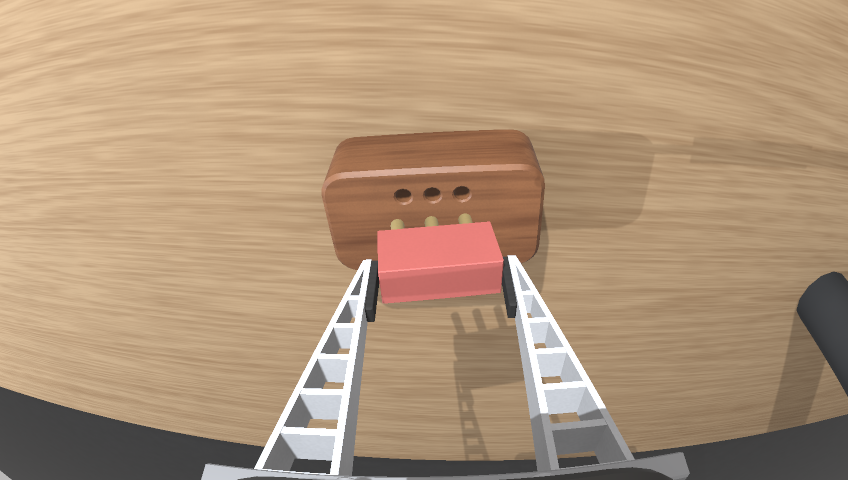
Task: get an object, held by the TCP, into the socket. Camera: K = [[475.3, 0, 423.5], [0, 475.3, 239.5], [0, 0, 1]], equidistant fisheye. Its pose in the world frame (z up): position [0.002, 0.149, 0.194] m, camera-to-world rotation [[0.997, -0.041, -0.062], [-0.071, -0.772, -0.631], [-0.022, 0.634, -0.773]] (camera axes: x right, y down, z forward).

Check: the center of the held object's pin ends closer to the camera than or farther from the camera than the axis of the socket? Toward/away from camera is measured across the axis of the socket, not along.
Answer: closer
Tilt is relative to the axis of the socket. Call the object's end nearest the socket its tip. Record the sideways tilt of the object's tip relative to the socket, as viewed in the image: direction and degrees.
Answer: Left, 6°
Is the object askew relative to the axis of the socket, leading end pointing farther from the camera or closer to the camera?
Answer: farther
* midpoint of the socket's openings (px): (432, 195)
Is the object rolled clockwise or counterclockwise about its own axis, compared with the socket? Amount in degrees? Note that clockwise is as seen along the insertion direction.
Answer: clockwise, 2°
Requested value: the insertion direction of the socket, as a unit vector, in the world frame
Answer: [0.00, 0.00, -1.00]
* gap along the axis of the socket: 26.9 mm
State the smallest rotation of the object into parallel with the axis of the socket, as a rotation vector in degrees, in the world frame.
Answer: [3, -6, 0]
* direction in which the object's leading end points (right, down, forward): [-0.09, -0.59, 0.81]
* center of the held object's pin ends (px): (431, 221)
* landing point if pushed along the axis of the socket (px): (431, 181)
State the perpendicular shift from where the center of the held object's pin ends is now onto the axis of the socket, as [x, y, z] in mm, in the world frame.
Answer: [-0.1, -6.9, 0.0]
